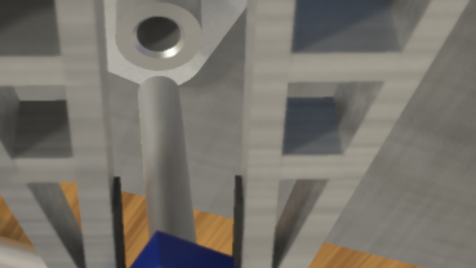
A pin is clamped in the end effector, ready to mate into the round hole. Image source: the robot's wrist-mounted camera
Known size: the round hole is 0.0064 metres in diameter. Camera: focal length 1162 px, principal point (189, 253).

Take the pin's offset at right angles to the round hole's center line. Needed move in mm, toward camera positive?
0.9 mm
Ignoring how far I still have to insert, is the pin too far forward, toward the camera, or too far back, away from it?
It's too far back.
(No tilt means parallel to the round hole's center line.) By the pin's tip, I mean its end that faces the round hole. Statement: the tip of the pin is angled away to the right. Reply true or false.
false
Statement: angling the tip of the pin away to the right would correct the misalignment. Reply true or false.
true
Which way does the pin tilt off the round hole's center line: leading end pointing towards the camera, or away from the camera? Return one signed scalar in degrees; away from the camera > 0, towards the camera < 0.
5
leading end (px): (158, 92)
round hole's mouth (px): (158, 37)
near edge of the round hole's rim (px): (158, 19)
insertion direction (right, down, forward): [-0.02, -0.77, 0.64]
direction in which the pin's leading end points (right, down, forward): [-0.08, -0.71, 0.70]
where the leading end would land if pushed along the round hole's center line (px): (158, 42)
